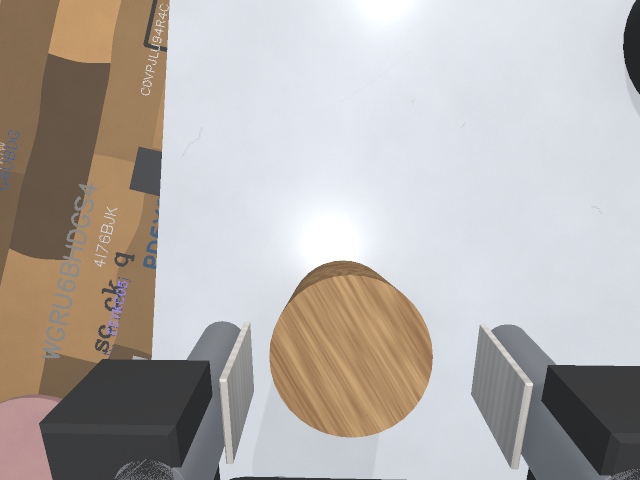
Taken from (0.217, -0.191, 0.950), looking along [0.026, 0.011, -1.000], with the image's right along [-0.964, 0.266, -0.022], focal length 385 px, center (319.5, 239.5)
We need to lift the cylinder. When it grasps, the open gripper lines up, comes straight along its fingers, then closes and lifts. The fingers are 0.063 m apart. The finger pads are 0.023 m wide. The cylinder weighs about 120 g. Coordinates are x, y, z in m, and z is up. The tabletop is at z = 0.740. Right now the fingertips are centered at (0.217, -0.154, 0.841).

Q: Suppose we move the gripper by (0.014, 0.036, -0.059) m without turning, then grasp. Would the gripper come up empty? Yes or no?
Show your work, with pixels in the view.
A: Open fingertips: (269, 400) and (412, 403)
Their height above the table: 0.042 m
Way in: clear.
The fingers overlap it by 0.030 m from their tips.
They meet a corner or a slope.
That's too steep for friction to hold.
Answer: Yes

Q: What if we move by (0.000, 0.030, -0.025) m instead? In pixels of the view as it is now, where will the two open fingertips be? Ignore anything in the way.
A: (289, 415) and (469, 418)

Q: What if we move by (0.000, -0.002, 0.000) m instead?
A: (250, 348) and (472, 351)

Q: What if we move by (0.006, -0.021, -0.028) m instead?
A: (237, 279) and (414, 280)

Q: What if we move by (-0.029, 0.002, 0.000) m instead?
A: (353, 335) and (578, 338)

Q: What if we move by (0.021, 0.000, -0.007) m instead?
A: (191, 367) and (398, 370)
